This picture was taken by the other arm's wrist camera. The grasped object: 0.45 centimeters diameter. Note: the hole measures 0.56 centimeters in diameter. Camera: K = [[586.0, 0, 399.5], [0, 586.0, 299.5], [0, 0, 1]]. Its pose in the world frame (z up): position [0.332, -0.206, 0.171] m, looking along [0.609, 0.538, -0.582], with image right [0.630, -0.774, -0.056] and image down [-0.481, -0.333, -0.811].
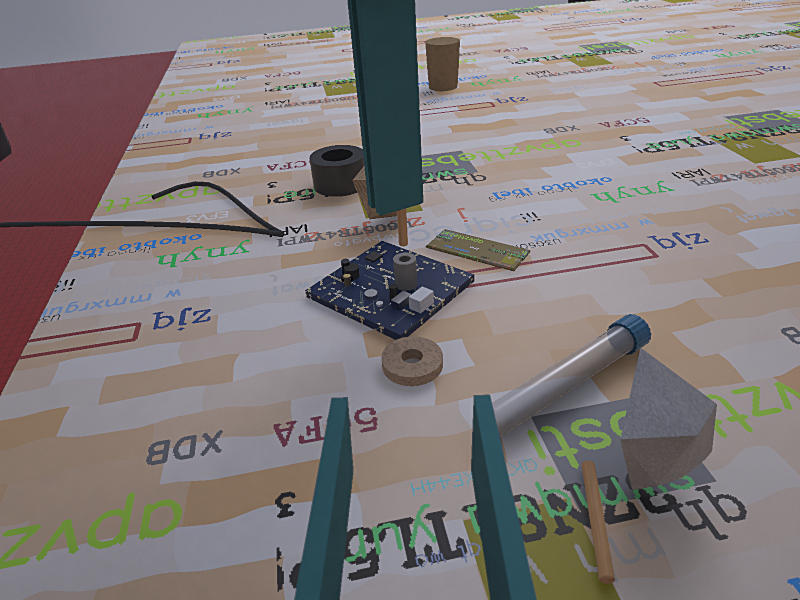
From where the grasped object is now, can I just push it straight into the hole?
Yes. It's lined up and straight, so push it straight in.
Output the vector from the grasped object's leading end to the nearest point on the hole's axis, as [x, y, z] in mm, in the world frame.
[0.0, -0.2, 0.0]
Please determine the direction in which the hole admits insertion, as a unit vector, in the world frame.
[0.00, 0.00, -1.00]
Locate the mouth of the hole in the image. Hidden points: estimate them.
(404, 258)
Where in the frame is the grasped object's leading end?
(403, 244)
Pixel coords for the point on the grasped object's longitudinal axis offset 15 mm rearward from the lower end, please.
(401, 216)
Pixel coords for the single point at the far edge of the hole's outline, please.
(404, 255)
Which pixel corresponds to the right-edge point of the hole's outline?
(410, 258)
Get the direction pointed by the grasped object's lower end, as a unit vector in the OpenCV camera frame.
[0.05, 0.81, 0.58]
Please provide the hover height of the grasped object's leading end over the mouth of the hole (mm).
8.0 mm
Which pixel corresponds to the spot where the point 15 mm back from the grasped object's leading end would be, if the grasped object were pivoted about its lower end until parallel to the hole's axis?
(401, 216)
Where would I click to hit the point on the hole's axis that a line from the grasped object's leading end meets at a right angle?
(403, 244)
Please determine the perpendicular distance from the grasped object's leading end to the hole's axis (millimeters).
0.2 mm
